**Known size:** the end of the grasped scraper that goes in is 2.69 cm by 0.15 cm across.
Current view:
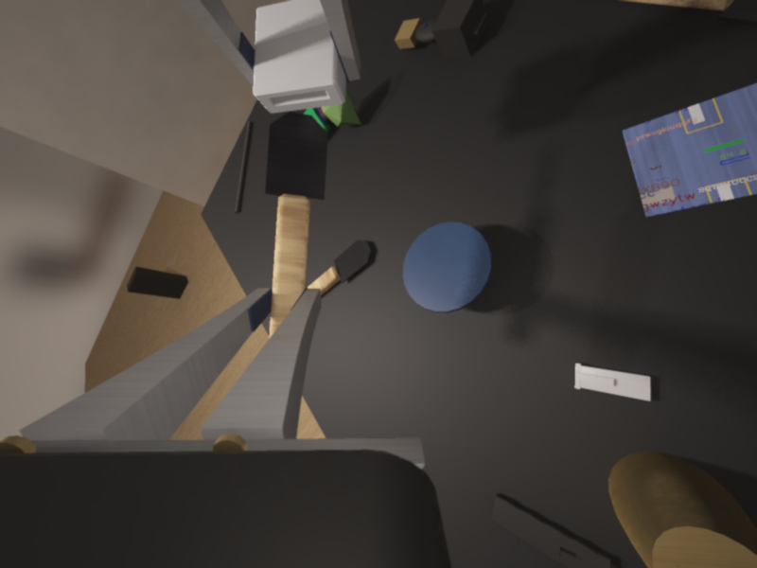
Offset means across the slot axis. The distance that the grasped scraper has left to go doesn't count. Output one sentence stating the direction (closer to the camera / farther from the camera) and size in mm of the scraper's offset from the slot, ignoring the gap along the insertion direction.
The scraper is 6 mm closer to the camera.
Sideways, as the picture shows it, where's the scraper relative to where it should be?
Too far right
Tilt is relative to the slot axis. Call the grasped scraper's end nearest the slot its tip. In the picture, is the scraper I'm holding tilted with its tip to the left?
No
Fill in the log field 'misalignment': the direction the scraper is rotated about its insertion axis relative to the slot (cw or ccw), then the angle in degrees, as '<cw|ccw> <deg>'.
cw 23
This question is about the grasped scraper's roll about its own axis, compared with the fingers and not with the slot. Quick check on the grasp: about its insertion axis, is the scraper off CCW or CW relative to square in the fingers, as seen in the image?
CW
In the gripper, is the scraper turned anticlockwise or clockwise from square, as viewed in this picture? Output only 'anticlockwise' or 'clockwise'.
clockwise
